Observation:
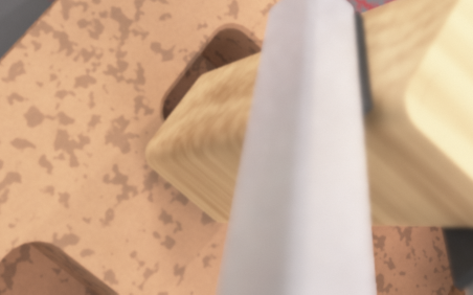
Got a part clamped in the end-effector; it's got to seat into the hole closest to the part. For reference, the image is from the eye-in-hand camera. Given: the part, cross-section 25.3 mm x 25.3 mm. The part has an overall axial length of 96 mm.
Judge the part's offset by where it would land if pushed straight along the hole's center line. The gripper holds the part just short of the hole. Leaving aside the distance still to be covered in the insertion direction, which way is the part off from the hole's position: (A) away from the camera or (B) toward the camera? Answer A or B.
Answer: B

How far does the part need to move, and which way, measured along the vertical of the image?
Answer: 7.8 mm toward the top
